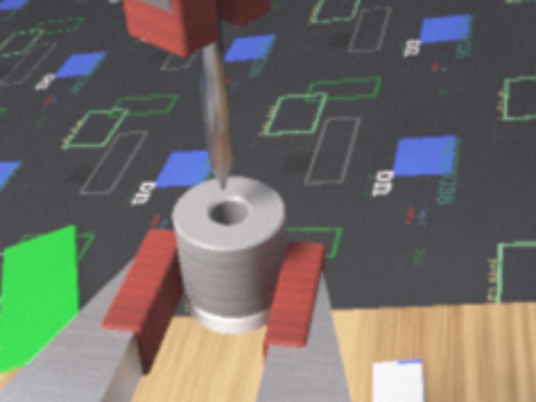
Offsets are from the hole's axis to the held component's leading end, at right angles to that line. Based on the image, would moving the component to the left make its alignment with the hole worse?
Yes
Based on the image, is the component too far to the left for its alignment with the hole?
Yes
